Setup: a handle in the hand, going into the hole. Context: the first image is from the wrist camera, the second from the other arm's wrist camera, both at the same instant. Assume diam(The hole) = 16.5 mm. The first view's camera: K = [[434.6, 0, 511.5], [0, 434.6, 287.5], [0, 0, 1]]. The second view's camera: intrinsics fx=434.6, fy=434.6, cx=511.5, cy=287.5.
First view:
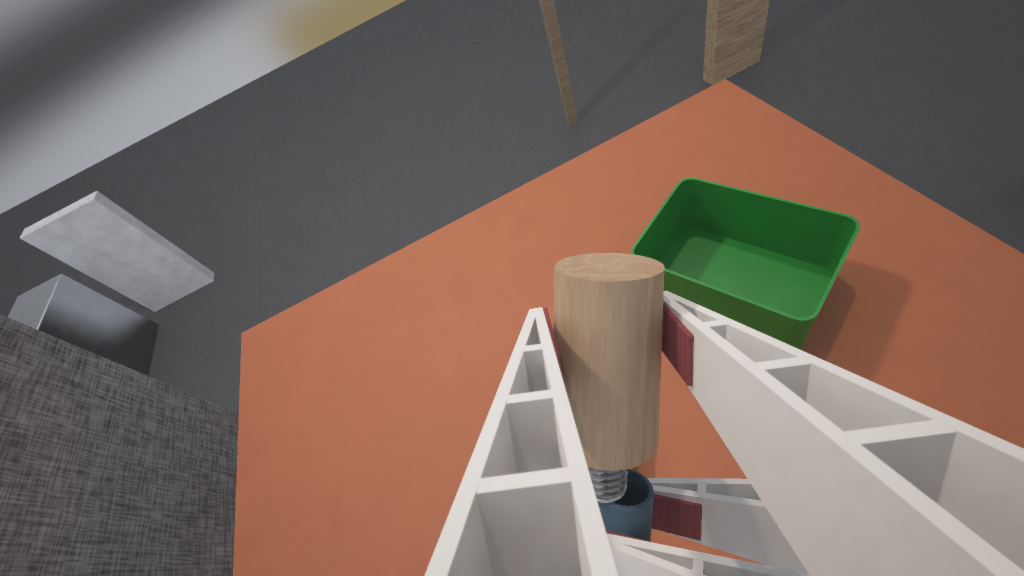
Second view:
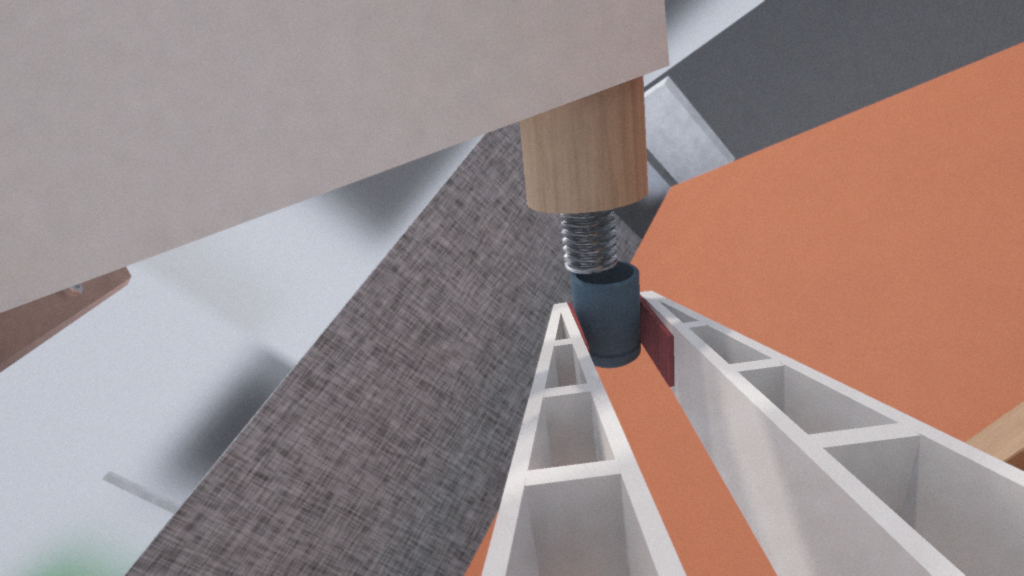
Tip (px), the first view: [602, 486]
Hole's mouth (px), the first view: [623, 486]
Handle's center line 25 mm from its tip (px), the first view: [604, 422]
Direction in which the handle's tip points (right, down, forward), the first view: [0.04, 0.95, 0.31]
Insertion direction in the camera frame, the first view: [0.04, 0.95, 0.31]
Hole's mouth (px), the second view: [604, 272]
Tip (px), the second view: [590, 264]
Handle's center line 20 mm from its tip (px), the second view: [586, 199]
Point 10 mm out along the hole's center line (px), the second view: [602, 239]
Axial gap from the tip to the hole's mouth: 0 mm
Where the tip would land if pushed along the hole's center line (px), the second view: [590, 265]
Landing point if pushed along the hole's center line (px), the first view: [602, 486]
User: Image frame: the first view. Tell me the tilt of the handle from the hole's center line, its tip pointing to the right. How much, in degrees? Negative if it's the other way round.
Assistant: 0
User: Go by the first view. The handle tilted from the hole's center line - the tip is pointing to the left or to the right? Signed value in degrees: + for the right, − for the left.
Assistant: 0
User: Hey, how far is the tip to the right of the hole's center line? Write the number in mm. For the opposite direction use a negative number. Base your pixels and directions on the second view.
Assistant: -4
